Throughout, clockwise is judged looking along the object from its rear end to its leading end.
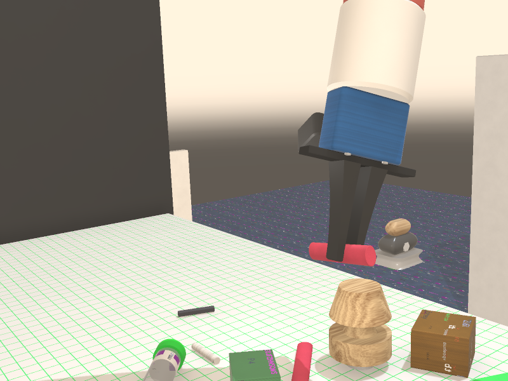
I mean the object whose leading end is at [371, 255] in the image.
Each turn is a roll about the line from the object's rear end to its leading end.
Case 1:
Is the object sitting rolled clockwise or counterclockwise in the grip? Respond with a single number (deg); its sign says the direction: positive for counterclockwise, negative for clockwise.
-16.5
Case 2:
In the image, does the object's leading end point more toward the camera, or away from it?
toward
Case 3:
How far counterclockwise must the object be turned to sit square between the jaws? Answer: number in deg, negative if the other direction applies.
16.5
